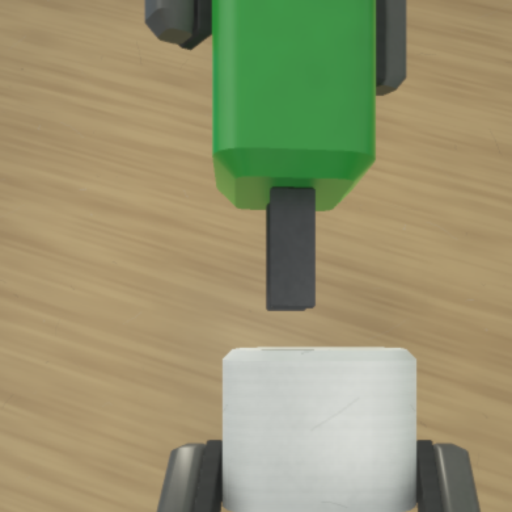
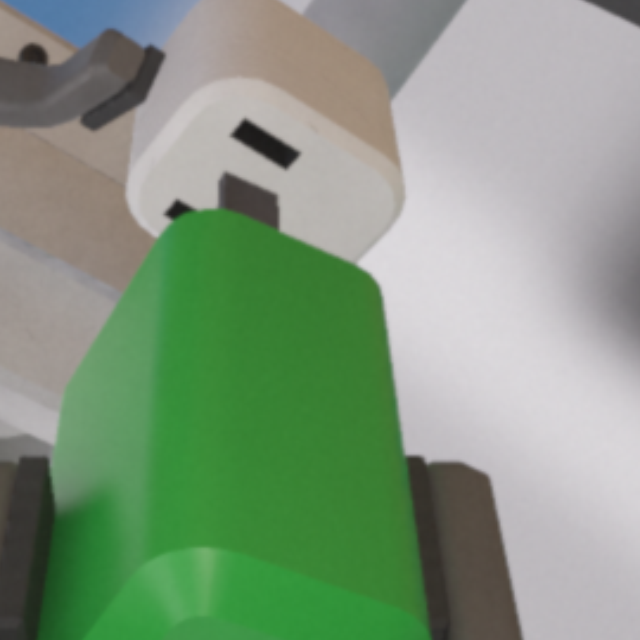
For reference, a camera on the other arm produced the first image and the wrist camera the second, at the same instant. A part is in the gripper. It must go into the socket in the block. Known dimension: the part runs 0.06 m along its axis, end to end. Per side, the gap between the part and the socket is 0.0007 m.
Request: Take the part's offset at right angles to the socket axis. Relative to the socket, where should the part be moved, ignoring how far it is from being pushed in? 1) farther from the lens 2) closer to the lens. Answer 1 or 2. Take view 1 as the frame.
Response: 1
